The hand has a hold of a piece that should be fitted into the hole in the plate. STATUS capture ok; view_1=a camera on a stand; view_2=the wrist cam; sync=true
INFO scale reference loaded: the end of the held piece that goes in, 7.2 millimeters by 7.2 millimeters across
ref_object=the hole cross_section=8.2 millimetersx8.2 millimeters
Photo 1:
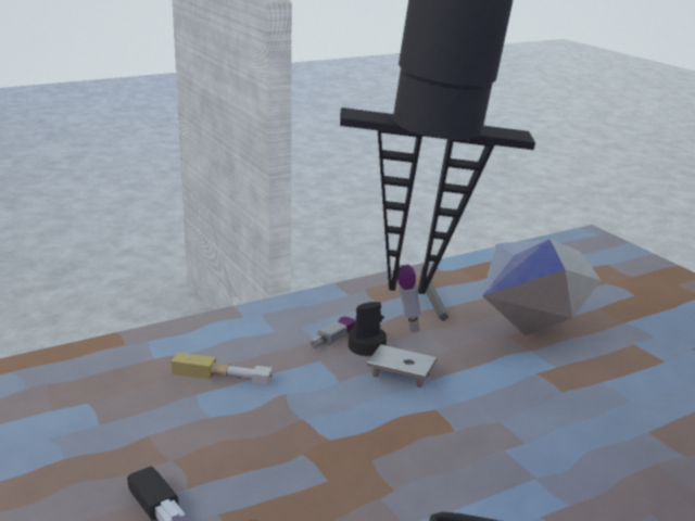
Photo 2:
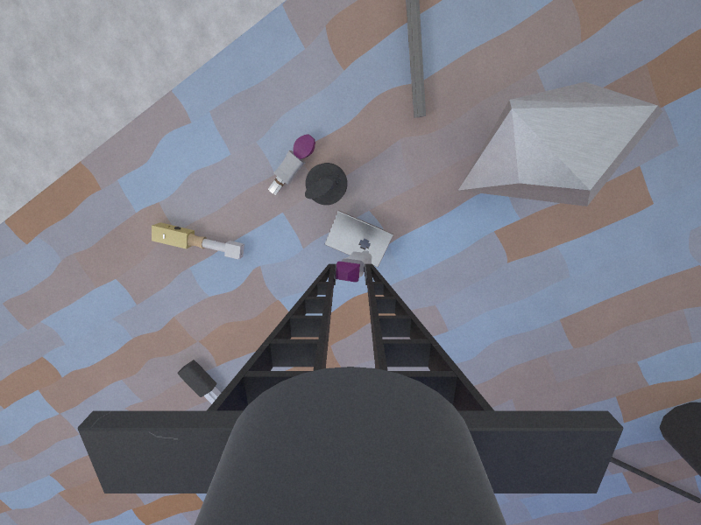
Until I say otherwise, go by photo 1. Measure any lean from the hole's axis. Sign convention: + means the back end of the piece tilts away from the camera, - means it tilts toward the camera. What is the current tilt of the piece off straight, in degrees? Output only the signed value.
+4
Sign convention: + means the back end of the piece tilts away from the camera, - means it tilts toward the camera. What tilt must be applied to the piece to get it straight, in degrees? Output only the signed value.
-4
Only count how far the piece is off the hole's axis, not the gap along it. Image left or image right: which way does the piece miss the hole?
Image right
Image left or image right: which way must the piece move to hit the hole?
Image left
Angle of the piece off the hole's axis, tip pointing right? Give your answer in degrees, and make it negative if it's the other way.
12
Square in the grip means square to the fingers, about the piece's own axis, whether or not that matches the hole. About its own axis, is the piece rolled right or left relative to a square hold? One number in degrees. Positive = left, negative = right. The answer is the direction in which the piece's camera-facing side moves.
4
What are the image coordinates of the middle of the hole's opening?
x=409, y=362
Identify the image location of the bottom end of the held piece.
x=415, y=330
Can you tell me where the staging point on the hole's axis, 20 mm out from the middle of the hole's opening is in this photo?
x=410, y=338
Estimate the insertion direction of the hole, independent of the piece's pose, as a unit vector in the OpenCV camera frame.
[-0.03, 0.91, 0.41]
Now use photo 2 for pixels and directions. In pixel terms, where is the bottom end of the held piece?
x=366, y=255
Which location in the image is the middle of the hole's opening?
x=364, y=244
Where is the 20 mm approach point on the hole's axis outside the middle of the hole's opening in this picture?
x=362, y=252
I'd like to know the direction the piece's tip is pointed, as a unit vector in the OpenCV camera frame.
[0.29, -0.23, 0.93]
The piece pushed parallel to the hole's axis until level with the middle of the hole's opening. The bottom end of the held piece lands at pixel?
x=368, y=244
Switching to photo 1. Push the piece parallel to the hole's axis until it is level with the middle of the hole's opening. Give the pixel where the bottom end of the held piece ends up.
x=412, y=362
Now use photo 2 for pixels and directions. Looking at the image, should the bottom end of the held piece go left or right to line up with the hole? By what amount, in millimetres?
left, 3 mm
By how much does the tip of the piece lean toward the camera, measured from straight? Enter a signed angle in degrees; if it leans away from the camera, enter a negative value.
-3°
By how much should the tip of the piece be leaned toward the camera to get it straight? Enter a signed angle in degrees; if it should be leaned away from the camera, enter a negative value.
3°
